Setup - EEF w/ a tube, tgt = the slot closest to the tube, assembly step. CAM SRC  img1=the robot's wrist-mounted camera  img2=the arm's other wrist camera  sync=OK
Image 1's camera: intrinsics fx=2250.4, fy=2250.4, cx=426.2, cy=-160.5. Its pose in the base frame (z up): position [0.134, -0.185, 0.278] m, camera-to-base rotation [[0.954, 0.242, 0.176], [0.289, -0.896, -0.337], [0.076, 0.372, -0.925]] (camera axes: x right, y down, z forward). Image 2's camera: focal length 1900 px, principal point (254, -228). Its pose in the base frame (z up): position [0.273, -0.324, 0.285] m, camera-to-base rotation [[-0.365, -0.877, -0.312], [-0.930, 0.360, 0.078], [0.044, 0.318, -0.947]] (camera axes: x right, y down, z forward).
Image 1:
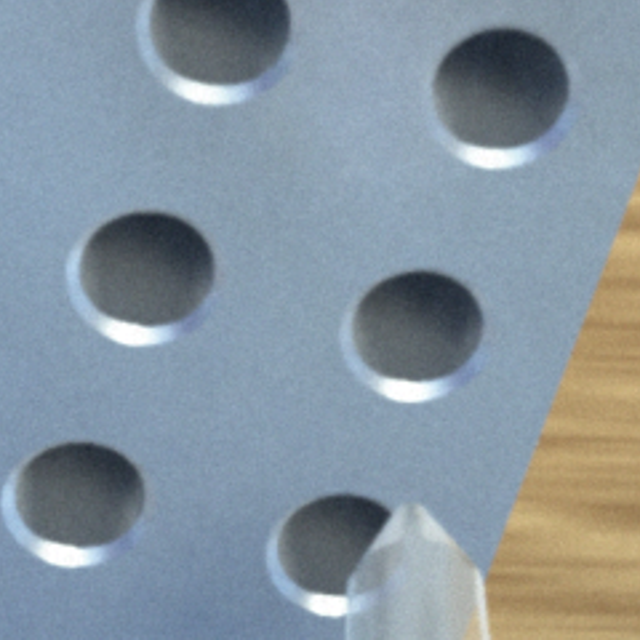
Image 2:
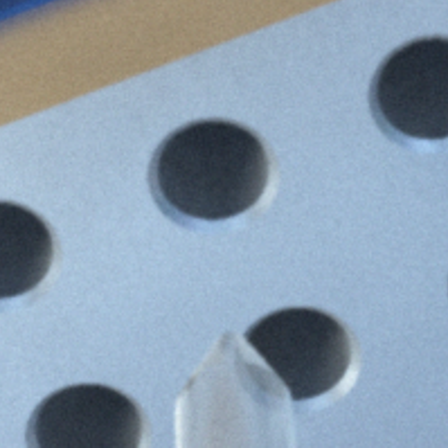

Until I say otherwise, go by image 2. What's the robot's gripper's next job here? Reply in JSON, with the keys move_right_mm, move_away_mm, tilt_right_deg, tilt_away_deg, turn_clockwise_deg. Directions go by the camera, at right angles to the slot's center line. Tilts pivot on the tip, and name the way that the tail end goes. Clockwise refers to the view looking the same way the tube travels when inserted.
{"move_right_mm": -0.8, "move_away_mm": -2.4, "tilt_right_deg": 0, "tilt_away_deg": -2, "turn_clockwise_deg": 0}
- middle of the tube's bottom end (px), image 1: (410, 516)
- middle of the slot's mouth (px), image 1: (418, 334)
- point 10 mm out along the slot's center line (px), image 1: (427, 403)
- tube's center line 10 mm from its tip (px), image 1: (415, 604)
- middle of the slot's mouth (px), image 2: (213, 176)
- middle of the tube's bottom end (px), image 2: (230, 343)
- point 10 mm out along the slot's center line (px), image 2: (216, 229)
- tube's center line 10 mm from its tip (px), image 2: (234, 417)
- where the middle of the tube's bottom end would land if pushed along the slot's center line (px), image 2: (222, 196)
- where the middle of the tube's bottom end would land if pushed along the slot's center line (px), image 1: (390, 328)
